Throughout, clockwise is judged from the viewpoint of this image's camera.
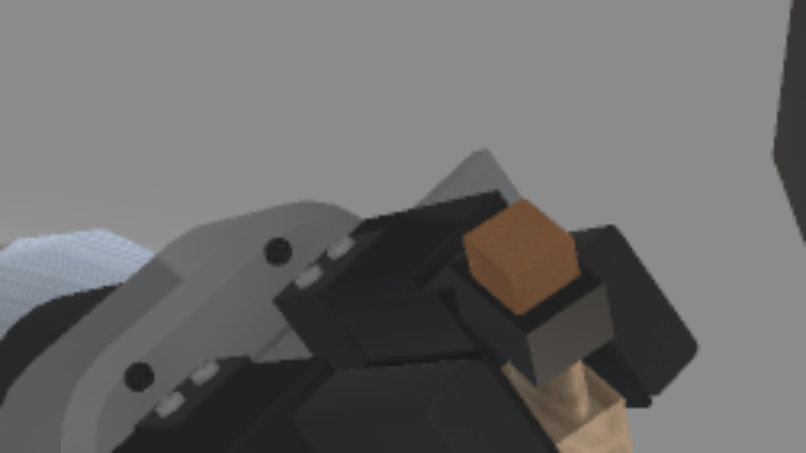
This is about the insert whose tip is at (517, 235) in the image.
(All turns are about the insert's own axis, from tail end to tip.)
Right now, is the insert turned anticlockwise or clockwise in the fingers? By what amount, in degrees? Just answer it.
14° clockwise
